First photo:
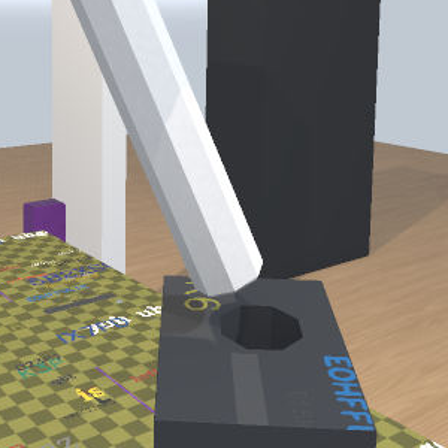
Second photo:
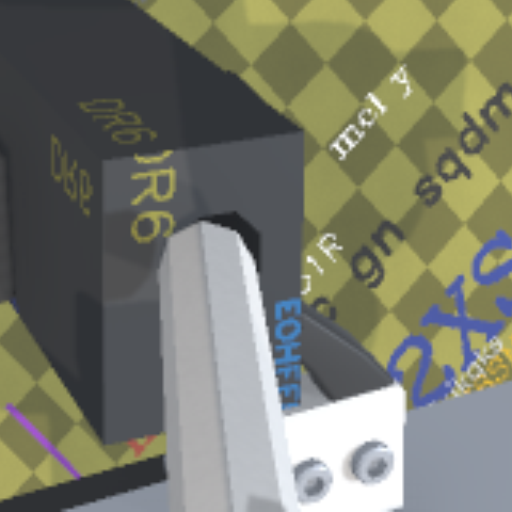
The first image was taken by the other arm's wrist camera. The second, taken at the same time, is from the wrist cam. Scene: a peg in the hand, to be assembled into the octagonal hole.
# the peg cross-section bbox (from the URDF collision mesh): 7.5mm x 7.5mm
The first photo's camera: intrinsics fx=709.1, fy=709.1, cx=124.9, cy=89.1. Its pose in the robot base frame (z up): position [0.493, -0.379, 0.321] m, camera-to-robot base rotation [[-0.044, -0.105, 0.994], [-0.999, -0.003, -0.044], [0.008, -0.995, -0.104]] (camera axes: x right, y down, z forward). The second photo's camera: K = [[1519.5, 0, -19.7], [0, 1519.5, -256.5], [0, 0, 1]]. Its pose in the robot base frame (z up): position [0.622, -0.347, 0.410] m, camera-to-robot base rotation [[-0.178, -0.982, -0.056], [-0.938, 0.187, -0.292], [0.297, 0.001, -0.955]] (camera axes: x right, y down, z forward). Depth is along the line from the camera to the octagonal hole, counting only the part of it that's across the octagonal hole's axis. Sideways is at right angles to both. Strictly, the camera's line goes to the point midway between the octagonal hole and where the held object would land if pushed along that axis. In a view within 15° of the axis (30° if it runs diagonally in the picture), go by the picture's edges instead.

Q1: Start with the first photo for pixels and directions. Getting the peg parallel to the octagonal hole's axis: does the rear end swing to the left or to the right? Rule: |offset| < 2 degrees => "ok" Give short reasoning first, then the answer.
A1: Tip at [230, 278]
30 mm back along its center line: [124, 29]
If it were straight, that would be at [237, 8]
The difference has a component of 112.7 px to the left
At about 9.69 px/mm, that's 112.7 / 9.69 = 11.6 mm
Its rear end leans asin(11.6 / 30) = 23° that way, so its tip points to the right
Answer: right

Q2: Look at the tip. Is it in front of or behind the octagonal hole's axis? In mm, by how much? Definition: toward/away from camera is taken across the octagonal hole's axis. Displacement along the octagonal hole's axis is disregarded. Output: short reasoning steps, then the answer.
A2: The first photo: tip at [230, 278], octagonal hole at [260, 326]
The second photo: tip at [206, 264], octagonal hole at [217, 260]
Let g be the gap along the axis, d the offset away from the first photo's camera, and s the offset to the right in the first photo
s ≈ -3.4 mm
In the first photo it looks 4.7 mm out along the axis: 0.85 g + 0.52 d + 0.01 s = 4.7
In the second photo it looks -0.4 mm out along the axis: 0.6 g - 0.55 d + 0.58 s = -0.4
Solving: g = 4.4 mm, d = 1.9 mm
Answer: behind, 1.9 mm

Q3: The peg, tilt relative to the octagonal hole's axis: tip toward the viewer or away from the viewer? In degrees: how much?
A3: 0 degrees
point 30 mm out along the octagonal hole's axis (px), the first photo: [270, 55]
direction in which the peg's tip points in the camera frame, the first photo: [0.39, 0.91, 0.14]
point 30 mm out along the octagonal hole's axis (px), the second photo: [407, 455]
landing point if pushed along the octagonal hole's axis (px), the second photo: [184, 241]
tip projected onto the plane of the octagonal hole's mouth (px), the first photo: [229, 314]

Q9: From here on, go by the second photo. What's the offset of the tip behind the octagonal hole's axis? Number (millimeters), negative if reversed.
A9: -3.8
